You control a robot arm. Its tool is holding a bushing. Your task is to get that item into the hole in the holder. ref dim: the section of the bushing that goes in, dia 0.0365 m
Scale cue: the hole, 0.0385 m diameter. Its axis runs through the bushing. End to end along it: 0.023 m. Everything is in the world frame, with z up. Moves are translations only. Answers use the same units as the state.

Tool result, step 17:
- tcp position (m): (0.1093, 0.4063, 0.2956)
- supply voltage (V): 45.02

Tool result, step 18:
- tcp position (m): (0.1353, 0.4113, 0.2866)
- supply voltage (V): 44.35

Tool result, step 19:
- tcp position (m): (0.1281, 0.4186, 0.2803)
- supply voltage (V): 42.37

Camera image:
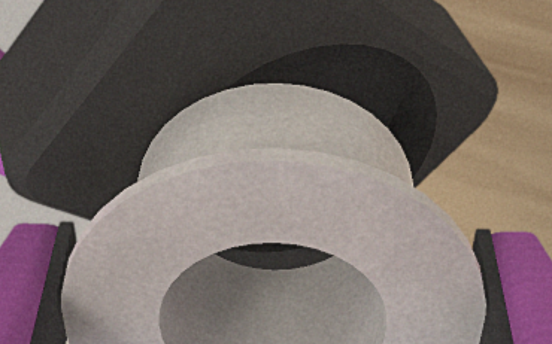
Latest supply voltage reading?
42.37 V
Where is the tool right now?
(0.1281, 0.4186, 0.2803)
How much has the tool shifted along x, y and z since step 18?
(-0.0072, 0.0073, -0.0063)
